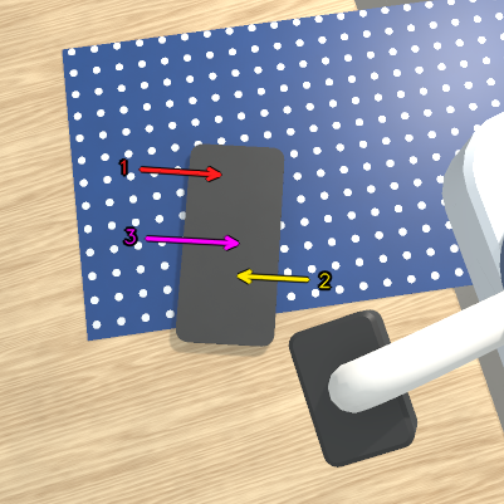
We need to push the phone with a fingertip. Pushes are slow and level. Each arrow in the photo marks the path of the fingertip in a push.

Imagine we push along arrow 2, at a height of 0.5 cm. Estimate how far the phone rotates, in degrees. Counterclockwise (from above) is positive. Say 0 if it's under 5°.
-20
